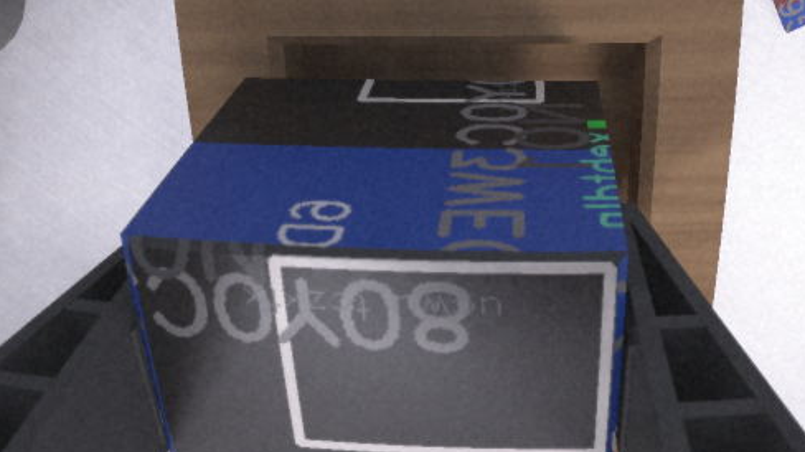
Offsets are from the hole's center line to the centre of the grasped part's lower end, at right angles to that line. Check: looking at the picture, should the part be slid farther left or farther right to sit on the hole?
Farther right
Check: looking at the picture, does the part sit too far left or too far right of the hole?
Too far left
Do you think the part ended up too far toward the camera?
No
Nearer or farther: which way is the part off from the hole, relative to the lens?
Farther
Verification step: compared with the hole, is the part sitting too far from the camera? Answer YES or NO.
YES
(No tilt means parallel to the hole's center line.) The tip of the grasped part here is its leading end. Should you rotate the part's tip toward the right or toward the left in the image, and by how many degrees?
Toward the left, 2°
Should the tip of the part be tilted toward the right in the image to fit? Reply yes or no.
no
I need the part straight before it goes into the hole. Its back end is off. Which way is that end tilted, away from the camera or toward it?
Toward the camera.
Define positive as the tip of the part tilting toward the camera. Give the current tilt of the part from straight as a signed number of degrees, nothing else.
-2
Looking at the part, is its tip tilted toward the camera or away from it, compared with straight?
away
